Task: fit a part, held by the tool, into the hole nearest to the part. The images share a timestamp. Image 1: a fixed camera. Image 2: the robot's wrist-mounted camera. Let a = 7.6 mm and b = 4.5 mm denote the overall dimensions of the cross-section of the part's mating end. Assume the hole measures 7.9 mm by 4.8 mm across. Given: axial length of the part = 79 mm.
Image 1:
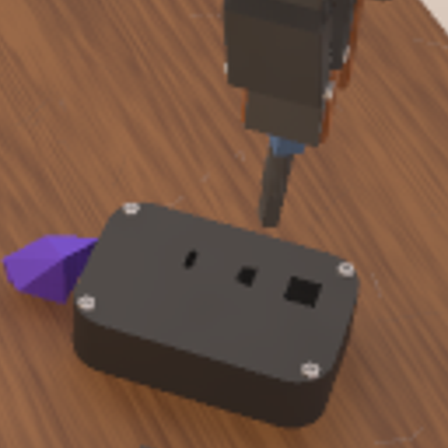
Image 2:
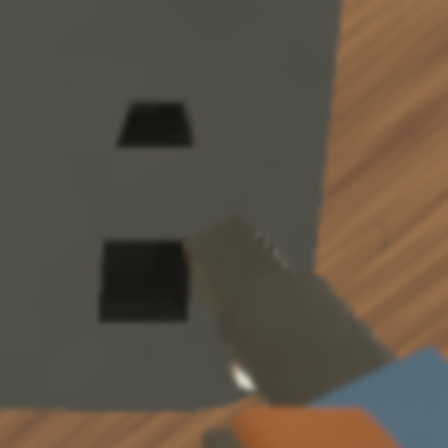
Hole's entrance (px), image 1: (246, 275)
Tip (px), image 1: (266, 219)
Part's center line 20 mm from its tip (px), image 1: (276, 171)
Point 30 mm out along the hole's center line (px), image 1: (255, 207)
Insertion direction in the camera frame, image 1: [-0.01, 0.72, 0.69]
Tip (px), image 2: (220, 247)
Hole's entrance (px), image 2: (156, 125)
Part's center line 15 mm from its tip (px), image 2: (278, 318)
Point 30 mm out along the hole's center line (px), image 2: (247, 212)
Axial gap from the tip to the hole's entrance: 27.6 mm
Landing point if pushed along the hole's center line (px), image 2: (142, 162)
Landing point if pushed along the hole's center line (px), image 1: (258, 282)
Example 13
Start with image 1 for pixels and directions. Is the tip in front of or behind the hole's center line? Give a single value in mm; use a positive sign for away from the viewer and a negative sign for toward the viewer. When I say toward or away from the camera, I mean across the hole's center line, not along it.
-1.9
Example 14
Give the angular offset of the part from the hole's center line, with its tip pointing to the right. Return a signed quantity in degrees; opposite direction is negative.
-3
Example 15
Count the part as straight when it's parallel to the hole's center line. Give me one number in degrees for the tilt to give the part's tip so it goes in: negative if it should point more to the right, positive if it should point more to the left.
-3°
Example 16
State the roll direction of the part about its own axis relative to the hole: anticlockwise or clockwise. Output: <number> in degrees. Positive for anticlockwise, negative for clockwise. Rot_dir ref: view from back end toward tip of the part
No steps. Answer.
31
